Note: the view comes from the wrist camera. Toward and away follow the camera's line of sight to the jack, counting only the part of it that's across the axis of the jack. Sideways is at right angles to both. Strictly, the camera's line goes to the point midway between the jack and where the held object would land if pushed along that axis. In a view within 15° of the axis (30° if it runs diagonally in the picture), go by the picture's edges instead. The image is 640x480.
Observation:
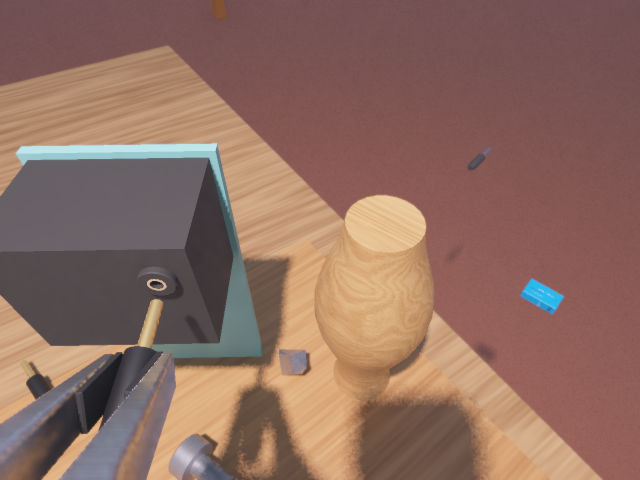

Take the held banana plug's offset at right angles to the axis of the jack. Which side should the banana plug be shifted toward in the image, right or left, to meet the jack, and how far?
Left, 1.7 mm

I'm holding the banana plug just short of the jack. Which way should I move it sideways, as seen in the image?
Left.

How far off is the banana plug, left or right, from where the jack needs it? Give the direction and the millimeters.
1.7 mm right

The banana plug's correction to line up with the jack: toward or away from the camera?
Away
